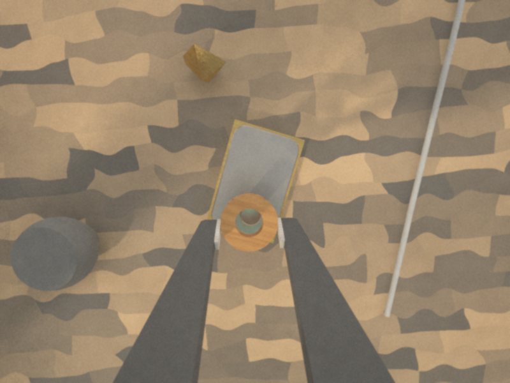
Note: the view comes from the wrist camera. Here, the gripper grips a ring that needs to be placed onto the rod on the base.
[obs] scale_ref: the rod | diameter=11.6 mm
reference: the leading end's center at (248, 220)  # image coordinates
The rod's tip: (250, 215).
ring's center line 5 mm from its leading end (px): (249, 222)
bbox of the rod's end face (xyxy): [241, 205, 260, 224]
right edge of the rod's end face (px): (260, 215)
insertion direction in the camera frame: [-0.01, -0.10, 1.00]
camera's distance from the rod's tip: 13.0 cm
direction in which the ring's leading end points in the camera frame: [-0.05, -0.03, 1.00]
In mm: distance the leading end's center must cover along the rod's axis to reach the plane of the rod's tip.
Unclear from nearly end-on: about 9 to 23 mm. A side view would settle it.
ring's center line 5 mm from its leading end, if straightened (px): (248, 223)
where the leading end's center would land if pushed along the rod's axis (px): (248, 213)
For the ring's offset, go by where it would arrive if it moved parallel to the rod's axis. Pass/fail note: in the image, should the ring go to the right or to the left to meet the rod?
To the right
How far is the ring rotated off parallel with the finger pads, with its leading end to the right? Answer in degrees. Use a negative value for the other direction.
-2.1
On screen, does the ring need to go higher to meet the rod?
No
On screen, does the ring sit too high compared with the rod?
Yes
